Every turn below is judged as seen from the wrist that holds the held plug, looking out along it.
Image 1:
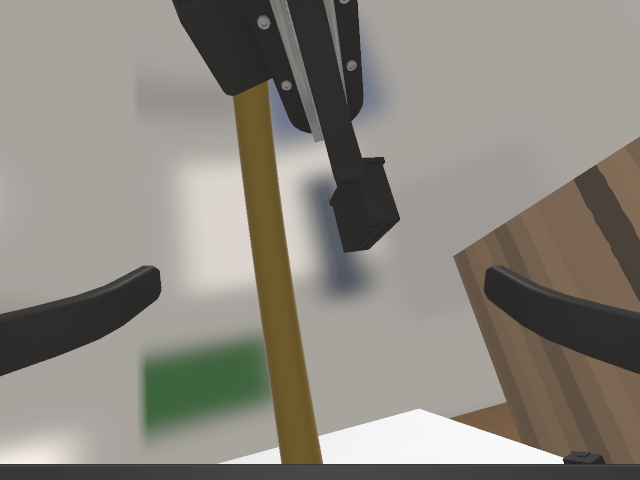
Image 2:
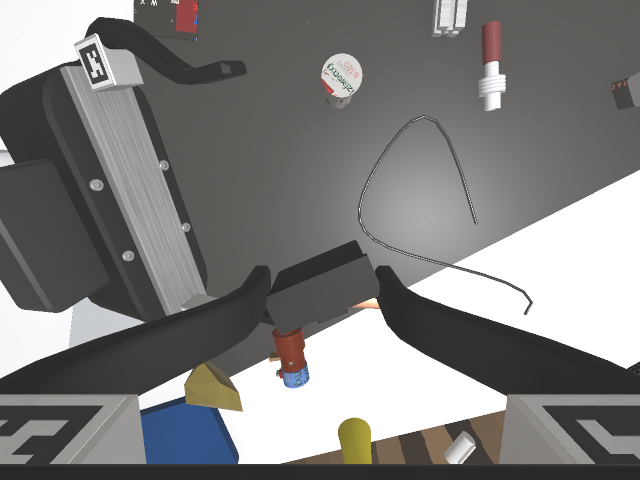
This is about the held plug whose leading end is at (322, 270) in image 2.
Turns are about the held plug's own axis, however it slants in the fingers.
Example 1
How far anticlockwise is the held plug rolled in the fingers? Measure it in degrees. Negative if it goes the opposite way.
23.4
